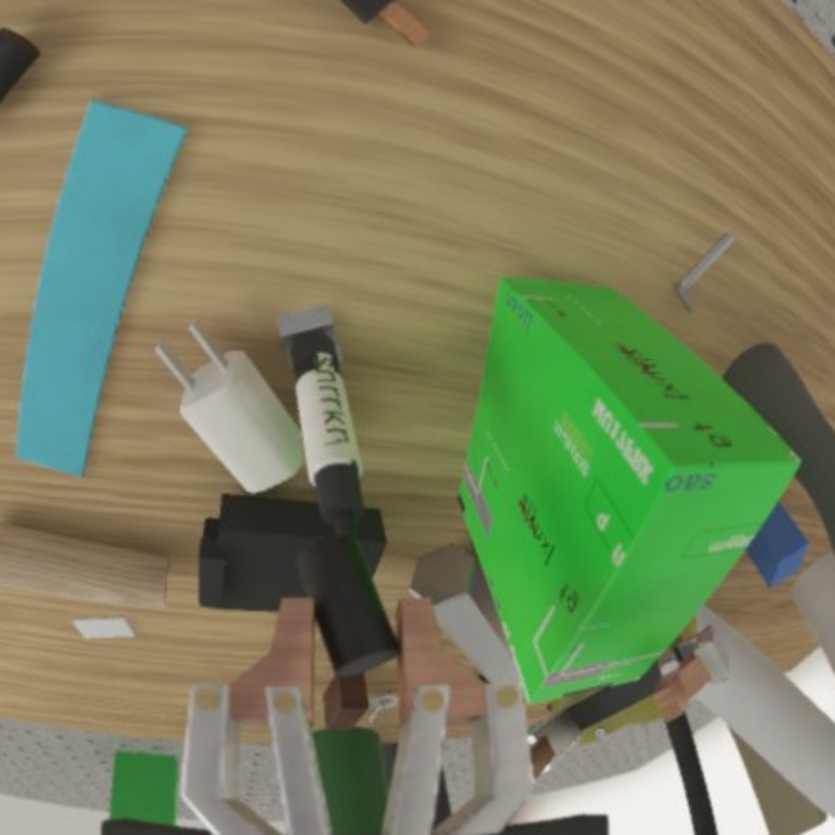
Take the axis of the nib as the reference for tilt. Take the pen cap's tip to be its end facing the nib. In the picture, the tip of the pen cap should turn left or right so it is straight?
right
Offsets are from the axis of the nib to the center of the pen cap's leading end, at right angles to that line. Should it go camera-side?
No.
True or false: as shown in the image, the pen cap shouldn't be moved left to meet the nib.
True
